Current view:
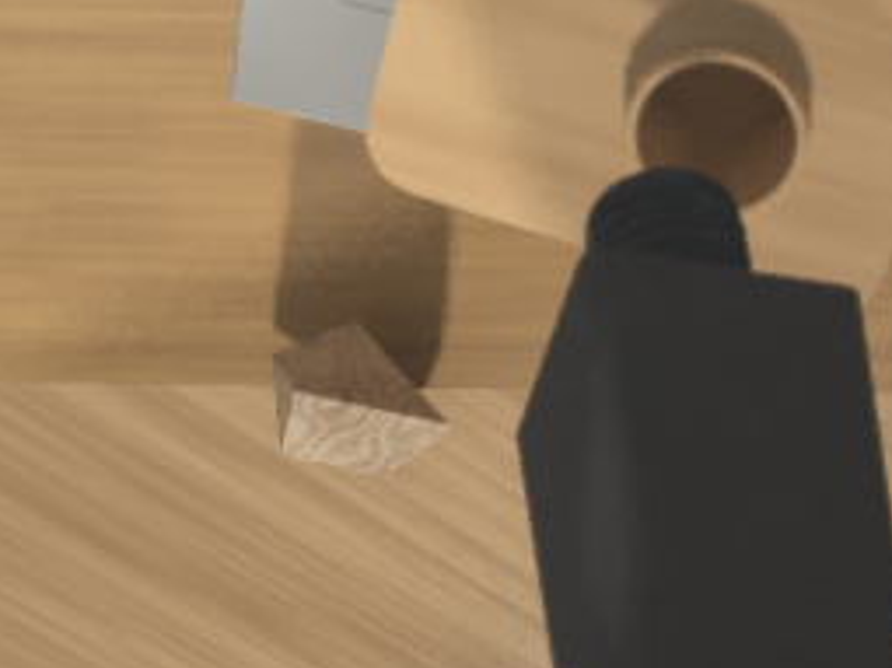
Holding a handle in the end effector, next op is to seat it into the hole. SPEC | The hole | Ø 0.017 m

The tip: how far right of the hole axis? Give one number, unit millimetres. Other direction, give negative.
-4

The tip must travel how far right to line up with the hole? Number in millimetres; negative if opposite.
4

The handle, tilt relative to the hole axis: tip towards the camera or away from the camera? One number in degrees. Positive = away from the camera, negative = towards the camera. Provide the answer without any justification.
-14

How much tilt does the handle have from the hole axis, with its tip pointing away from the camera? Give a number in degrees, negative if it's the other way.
-14

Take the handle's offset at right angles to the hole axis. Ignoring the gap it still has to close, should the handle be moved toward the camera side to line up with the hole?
Yes

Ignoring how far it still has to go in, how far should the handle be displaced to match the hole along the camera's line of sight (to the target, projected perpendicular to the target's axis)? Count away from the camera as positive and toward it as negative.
-5 mm

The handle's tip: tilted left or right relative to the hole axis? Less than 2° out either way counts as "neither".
left

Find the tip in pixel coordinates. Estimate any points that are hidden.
[663, 223]

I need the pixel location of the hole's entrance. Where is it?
[716, 138]

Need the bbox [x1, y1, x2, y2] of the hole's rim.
[635, 62, 797, 212]

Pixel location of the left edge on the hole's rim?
[635, 123]

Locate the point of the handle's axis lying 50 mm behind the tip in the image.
[728, 648]

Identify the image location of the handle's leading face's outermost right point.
[734, 226]

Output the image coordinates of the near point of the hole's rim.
[730, 63]

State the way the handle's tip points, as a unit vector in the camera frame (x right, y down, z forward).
[-0.17, -0.69, 0.70]

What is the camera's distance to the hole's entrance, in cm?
17.3 cm

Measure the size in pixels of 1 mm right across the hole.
9.6

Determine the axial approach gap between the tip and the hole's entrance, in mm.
12 mm

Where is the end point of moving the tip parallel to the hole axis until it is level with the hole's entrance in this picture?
[673, 172]
